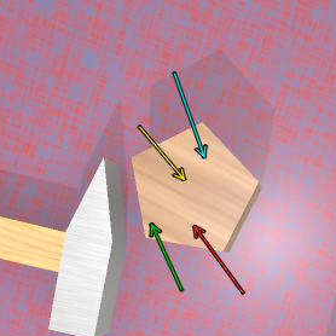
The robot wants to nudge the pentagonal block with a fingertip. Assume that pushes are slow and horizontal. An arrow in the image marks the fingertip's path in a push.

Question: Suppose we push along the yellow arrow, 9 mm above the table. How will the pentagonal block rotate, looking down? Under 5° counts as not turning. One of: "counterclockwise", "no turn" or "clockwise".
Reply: no turn
